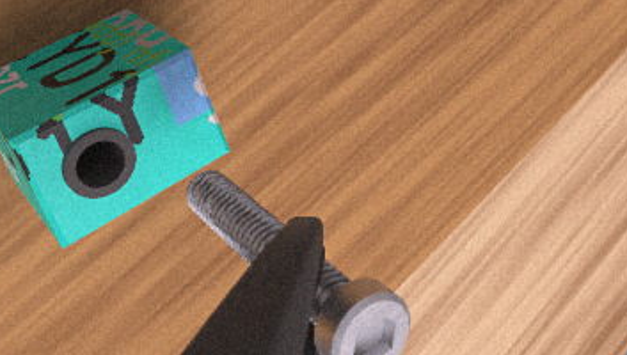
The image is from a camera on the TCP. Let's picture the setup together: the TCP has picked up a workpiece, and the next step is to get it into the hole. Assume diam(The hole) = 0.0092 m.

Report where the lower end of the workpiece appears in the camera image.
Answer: [206, 190]
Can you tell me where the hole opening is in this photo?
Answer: [101, 164]
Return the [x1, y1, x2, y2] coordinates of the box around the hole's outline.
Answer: [75, 140, 125, 187]
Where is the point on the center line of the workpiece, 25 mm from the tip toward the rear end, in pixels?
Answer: [271, 247]
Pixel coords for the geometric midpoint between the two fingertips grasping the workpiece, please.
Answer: [309, 278]
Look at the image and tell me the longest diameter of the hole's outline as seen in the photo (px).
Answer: 53
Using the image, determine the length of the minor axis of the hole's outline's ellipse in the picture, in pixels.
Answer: 43
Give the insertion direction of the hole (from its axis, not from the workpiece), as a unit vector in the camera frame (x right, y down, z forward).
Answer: [-0.61, -0.18, 0.77]
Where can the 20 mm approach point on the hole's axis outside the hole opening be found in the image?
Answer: [138, 204]
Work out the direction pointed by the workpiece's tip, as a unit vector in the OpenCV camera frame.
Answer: [-0.61, -0.18, 0.77]
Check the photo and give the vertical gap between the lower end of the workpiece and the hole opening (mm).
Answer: 21.6
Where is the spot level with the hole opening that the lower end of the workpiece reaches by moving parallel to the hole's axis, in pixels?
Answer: [160, 150]
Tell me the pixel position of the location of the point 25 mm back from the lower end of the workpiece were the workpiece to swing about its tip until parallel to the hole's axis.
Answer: [271, 247]
